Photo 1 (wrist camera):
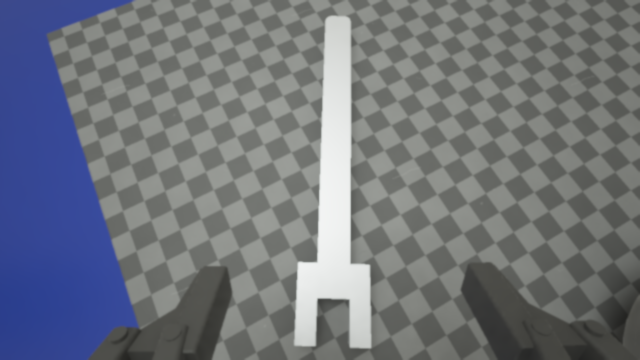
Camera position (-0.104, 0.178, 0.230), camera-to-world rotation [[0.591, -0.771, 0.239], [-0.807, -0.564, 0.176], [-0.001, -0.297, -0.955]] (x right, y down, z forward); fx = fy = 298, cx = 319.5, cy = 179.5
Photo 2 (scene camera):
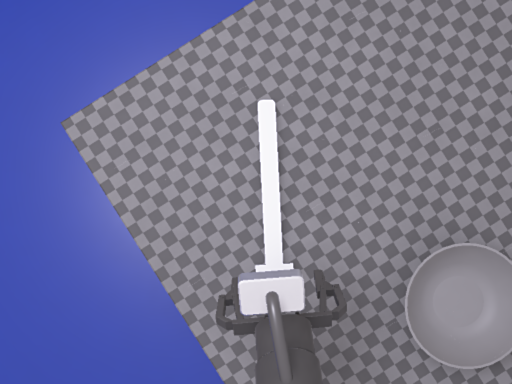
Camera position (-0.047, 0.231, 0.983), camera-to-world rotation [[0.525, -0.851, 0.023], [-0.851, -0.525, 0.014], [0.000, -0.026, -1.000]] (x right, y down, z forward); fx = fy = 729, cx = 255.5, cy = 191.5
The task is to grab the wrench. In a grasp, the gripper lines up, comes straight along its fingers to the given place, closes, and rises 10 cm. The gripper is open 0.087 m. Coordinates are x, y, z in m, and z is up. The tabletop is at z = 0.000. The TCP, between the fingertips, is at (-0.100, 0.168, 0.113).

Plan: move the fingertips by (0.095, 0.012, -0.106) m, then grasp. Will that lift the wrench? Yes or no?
No

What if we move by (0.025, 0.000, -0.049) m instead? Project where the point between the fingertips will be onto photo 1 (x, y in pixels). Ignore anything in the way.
(364, 238)

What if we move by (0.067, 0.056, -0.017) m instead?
(328, 99)

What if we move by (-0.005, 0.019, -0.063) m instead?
(305, 262)
